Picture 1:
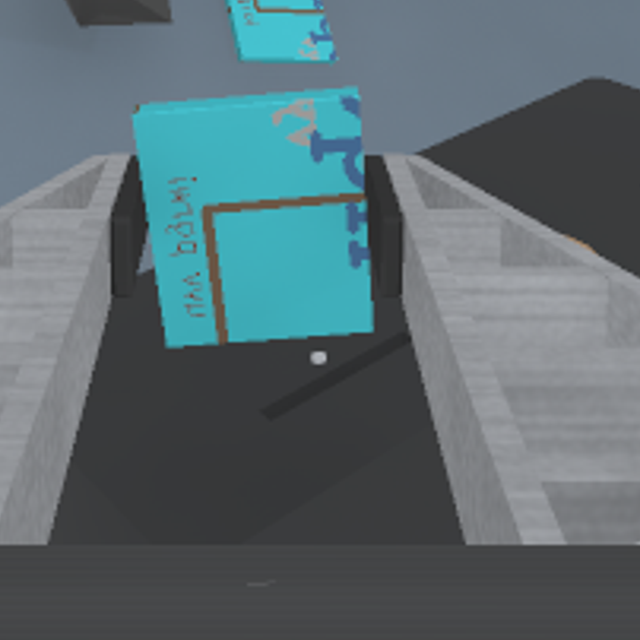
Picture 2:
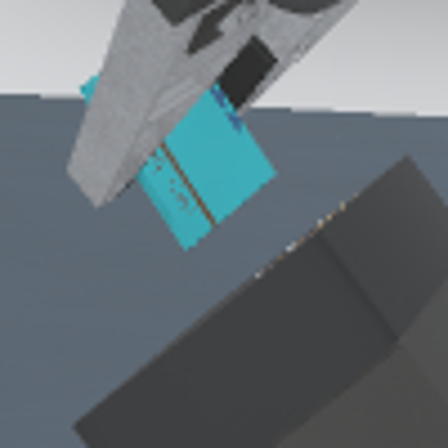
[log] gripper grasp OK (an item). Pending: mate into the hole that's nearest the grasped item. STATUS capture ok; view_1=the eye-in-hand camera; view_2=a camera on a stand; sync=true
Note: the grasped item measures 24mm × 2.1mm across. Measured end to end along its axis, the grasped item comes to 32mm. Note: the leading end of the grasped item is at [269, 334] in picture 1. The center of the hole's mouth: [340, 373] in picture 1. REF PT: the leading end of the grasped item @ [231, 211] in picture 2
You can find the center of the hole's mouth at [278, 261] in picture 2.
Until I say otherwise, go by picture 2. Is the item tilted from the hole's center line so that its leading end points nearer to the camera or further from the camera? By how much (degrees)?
7.8 degrees further

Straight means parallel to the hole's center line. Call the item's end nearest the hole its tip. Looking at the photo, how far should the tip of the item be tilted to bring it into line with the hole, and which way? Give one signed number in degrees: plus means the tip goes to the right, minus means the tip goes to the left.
3.4°

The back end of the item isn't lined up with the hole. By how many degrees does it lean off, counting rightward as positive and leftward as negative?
+3.4°

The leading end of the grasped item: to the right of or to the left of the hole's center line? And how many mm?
1.3 mm left

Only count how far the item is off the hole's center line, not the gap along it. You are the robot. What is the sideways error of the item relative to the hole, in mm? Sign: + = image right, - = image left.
-1.3 mm

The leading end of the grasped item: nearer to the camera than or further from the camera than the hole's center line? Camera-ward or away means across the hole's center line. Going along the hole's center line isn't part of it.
Nearer

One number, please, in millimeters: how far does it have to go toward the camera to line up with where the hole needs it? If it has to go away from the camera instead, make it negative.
-11.4 mm

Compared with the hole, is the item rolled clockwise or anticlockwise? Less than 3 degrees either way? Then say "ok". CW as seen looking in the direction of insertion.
Clockwise
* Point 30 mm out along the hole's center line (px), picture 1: [334, 156]
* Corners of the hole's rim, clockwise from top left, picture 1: [258, 411], [402, 331], [415, 339], [270, 421]
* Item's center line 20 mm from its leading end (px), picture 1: [254, 193]
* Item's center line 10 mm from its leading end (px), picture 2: [198, 161]
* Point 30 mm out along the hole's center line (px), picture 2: [172, 119]
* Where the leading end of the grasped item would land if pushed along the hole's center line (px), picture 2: [272, 266]
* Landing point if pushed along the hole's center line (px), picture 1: [273, 416]
